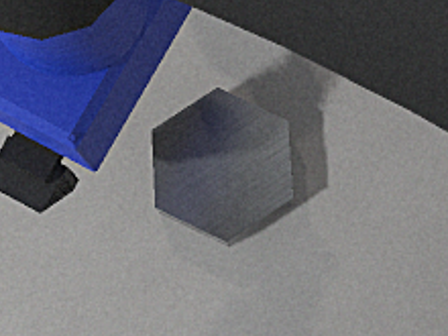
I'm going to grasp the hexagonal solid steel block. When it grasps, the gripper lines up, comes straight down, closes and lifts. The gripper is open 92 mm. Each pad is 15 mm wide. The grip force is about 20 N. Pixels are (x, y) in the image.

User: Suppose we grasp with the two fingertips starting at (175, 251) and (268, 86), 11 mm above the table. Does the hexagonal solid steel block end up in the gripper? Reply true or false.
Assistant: true
